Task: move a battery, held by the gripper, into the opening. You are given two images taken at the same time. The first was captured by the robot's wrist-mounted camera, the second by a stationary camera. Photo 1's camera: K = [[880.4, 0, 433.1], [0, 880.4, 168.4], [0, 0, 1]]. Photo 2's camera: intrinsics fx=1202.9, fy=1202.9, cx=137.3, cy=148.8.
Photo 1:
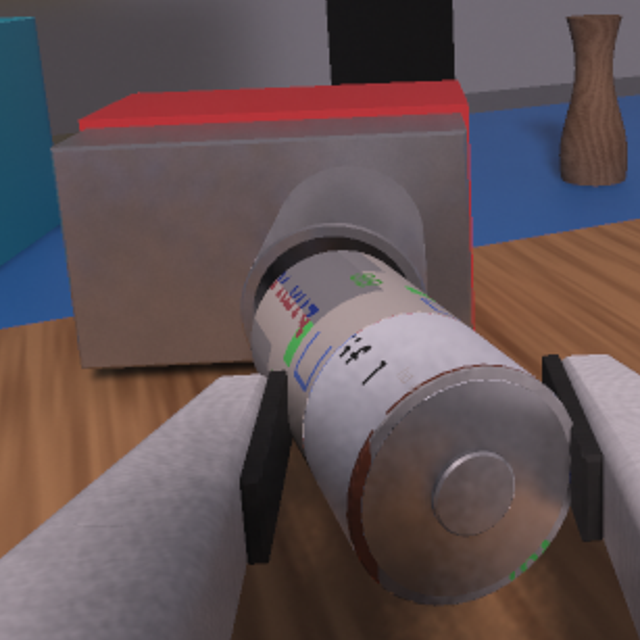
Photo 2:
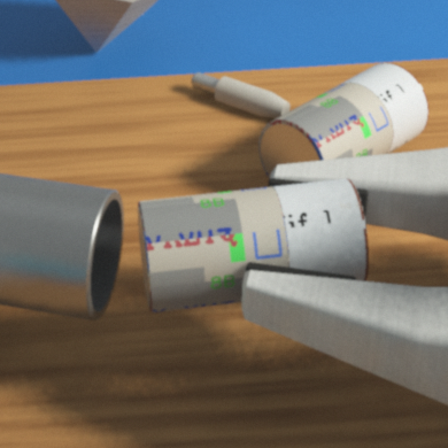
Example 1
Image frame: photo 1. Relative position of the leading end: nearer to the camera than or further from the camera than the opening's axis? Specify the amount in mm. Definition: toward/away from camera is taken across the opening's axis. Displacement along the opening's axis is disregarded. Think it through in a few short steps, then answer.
Photo 1: leading end at (335, 331), opening at (334, 313)
Photo 2: leading end at (143, 256), opening at (107, 255)
Let g be the gap along the axis, d the offset away from photo 1's camera, and s the offset to the right in photo 1
s ≈ 0.6 mm
In photo 1 it looks 2.7 mm out along the axis: 0.39 g + 0.92 d = 2.7
In photo 2 it looks 8.4 mm out along the axis: 0.97 g + 0.1 d + 0.21 s = 8.4
Solving: g = 8.6 mm, d = -0.7 mm
So: Nearer, 0.7 mm
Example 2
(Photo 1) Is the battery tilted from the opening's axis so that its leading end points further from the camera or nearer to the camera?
Further
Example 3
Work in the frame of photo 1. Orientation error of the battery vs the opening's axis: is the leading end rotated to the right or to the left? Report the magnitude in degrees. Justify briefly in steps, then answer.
Leading end at (335, 331)
50 mm back along its center line: (471, 489)
If it were straight, that would be at (295, 540)
The difference has a component of 164.5 px to the right
At about 9.91 px/mm, that's 164.5 / 9.91 = 16.6 mm
Its tail end leans asin(16.6 / 50) = 19° that way, so its leading end points to the left
So: Left, 19°
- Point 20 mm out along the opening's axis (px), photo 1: (323, 369)
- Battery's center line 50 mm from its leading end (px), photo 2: (355, 233)
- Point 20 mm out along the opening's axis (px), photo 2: (190, 268)
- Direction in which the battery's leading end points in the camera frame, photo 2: [-0.99, 0.11, -0.06]
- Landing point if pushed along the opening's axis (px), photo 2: (107, 251)
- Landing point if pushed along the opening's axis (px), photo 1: (339, 310)
